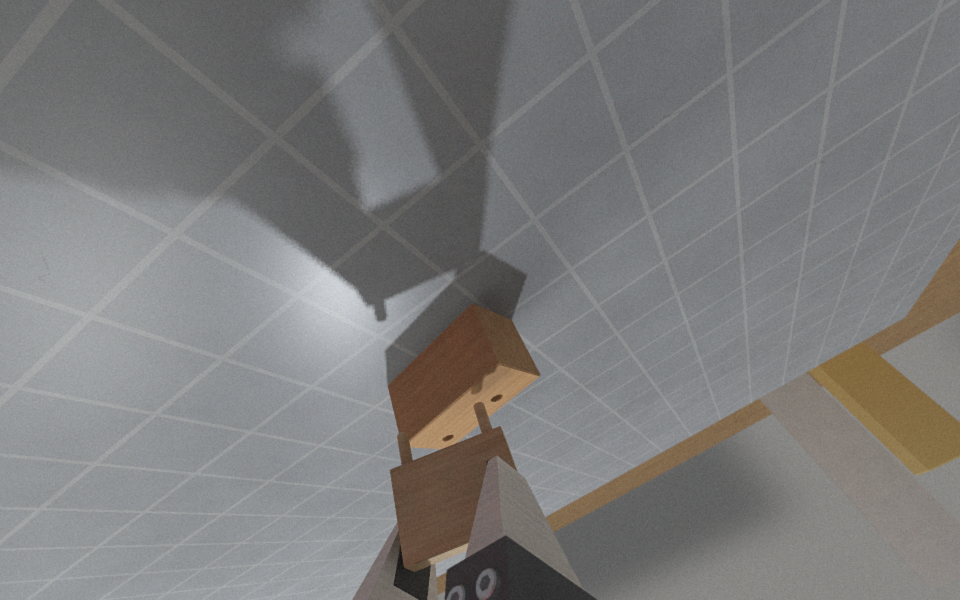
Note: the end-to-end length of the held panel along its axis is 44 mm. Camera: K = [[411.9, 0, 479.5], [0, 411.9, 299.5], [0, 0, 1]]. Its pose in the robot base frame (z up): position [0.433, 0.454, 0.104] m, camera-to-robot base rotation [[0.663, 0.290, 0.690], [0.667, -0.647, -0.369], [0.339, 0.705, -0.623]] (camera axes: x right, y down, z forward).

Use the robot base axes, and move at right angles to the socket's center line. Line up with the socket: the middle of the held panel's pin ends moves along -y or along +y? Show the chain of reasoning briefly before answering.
Move right ≈ 11.8 mm, along [0.63, 0.78, 0.00]
Move to the far side ≈ 16.3 mm, along [0.78, -0.63, 0.00]
y: 11.8 × 0.78 + 16.3 × -0.63 = -1.1 mm
So: -y
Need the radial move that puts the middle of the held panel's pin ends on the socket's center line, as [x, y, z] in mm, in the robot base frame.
[20.1, -1.0, 0.0]
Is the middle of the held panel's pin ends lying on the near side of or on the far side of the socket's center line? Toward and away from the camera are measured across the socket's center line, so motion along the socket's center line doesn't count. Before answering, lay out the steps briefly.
Leading end at (440, 418), socket at (471, 418)
Gap along the axis ≈ 2.8 mm
Pushed straight in, it lands at (438, 412)
Its miss has a component of 17.9 px to the near side
Scale that way ≈ 1.1 px/mm
Offset = 17.9 / 1.1 = 16.3 mm
So: near side
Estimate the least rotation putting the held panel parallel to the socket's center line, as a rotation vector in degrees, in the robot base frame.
[0, 4, 0]
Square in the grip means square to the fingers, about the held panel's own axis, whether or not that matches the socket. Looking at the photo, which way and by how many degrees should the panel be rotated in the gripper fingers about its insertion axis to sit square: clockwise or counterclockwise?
counterclockwise, 27°
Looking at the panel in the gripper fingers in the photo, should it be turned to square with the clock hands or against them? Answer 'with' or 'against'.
against
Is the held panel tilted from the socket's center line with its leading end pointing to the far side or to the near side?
far side
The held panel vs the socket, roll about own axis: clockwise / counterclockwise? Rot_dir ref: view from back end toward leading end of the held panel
clockwise
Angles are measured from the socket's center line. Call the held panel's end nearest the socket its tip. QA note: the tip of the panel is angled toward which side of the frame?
Right
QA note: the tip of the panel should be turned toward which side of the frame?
Left
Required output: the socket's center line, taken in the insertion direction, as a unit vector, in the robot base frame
[0.00, 0.00, -1.00]
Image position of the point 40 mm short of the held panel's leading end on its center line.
(468, 530)
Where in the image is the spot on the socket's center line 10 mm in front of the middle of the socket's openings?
(480, 440)
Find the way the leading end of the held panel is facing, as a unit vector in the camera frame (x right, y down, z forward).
[-0.29, -0.69, 0.67]
